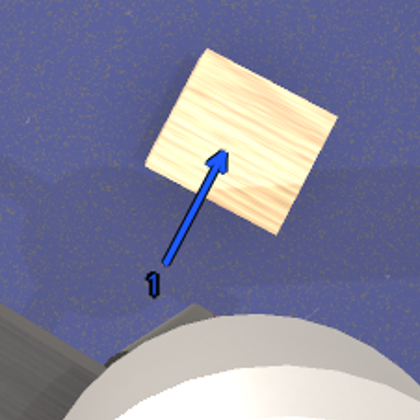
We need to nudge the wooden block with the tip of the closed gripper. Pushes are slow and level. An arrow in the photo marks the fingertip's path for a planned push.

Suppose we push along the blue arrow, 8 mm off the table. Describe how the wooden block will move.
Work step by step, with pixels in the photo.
The push goes from [166, 262] to [223, 154].
In the photo, it goes mostly up.
The center of mass is at [234, 139].
The push's line passes through the center of mass.
Pushing up, through the center of mass, slides it with almost no turn.
Answer: It slides along with almost no turn.
